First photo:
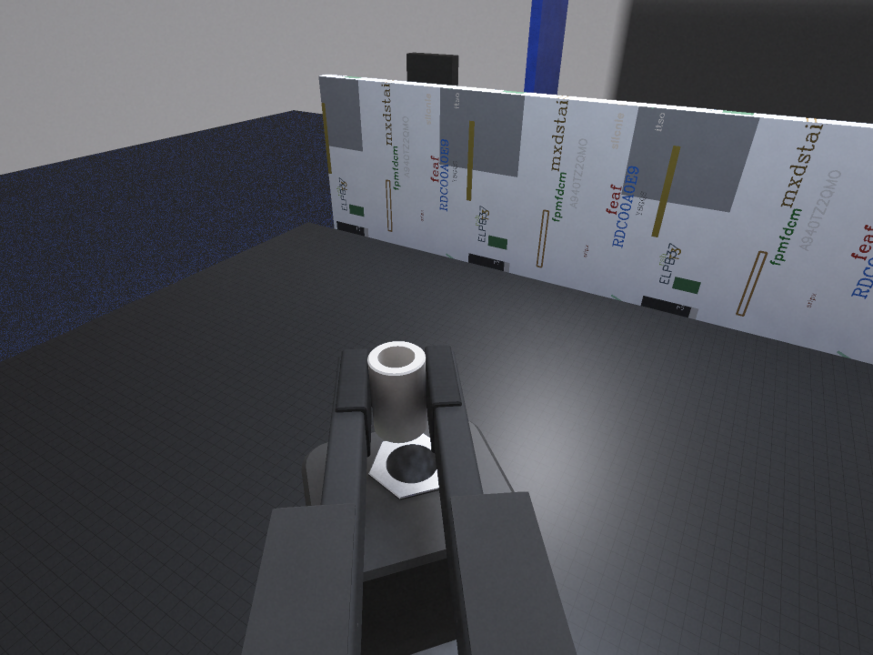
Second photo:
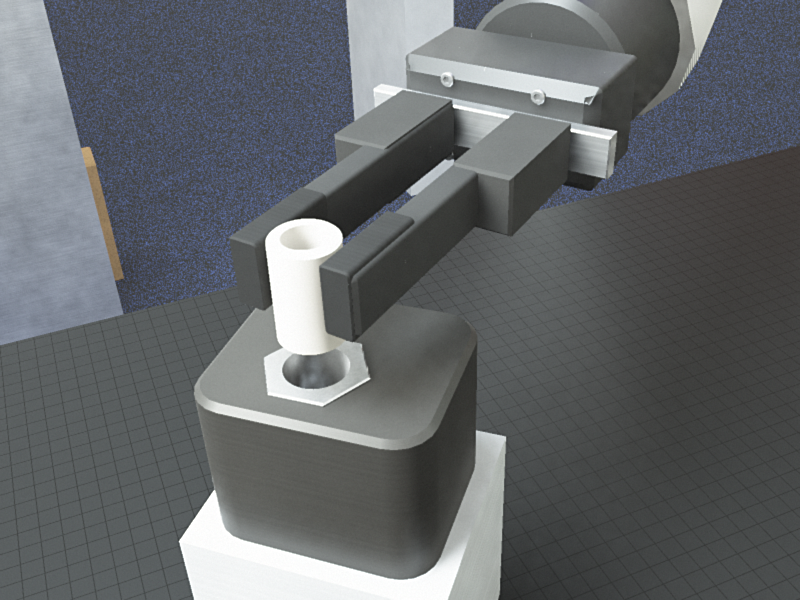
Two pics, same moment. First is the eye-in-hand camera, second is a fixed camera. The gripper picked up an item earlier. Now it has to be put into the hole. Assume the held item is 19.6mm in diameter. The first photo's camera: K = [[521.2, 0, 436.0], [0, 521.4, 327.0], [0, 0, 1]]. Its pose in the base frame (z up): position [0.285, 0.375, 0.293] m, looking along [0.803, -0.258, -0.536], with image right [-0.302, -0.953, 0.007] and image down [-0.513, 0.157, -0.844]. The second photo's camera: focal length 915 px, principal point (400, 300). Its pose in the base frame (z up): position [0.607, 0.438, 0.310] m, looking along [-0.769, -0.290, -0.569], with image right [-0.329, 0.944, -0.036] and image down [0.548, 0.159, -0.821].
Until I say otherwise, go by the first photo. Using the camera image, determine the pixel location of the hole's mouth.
(412, 462)

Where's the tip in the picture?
(400, 424)

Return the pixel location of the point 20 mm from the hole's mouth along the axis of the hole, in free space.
(411, 423)

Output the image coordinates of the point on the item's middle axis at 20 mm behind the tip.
(398, 381)

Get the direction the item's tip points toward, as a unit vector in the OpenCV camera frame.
[0.01, 0.84, 0.54]

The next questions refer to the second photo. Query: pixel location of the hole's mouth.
(316, 367)

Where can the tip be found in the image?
(313, 332)

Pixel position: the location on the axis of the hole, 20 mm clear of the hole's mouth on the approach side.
(309, 311)

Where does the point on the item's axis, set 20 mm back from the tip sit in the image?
(307, 272)

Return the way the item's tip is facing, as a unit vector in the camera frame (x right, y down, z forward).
[0.02, 0.82, 0.58]

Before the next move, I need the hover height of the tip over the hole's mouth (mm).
16.5 mm

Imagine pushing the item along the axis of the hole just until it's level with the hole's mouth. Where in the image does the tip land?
(318, 378)

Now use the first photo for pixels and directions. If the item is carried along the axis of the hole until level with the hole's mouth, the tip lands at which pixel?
(401, 455)

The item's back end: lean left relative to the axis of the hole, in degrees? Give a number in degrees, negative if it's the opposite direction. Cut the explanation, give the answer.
+0.9

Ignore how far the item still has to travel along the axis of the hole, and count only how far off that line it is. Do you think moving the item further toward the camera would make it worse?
No

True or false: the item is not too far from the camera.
False

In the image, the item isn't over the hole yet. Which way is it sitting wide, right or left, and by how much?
Left, 3.8 mm

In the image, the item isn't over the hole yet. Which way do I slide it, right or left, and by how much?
Right, 3.8 mm

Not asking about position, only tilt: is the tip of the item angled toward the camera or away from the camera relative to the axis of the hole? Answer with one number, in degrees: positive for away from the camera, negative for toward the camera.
0.0
